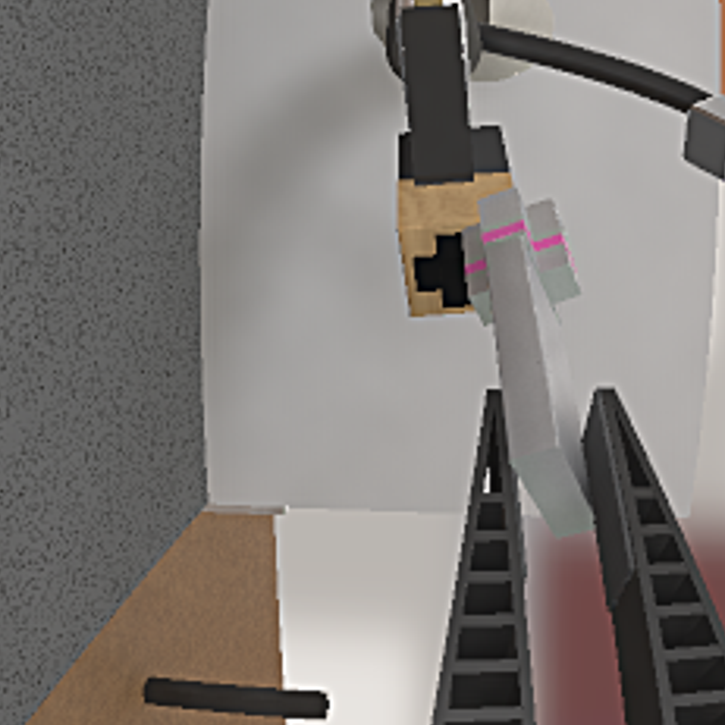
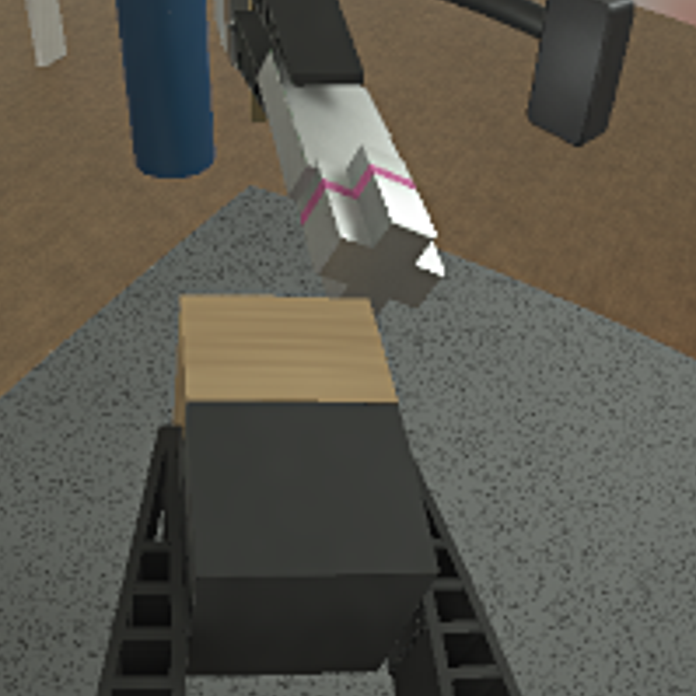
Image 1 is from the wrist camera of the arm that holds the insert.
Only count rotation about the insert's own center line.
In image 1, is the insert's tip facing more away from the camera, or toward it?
away

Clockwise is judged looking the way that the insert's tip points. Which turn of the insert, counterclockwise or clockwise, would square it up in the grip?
clockwise

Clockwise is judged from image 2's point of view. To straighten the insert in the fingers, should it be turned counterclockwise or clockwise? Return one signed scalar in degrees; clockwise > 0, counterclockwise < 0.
-24

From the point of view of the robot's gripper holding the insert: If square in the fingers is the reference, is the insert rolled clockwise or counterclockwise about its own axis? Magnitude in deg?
24° counterclockwise
